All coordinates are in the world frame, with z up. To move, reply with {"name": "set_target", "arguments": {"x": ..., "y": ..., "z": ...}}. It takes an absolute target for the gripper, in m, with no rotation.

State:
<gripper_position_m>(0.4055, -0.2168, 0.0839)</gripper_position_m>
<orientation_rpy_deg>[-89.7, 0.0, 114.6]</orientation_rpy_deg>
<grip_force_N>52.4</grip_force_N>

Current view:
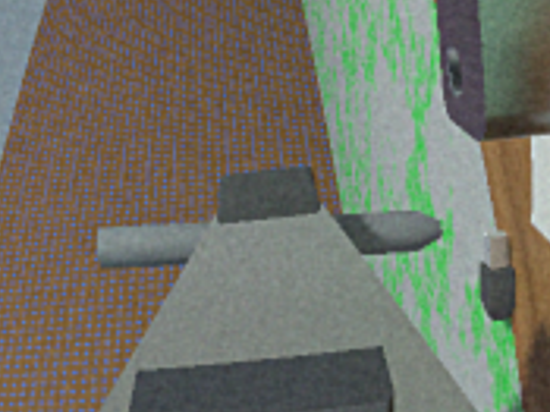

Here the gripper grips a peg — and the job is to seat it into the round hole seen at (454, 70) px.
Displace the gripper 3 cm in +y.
{"name": "set_target", "arguments": {"x": 0.4055, "y": -0.1868, "z": 0.0839}}
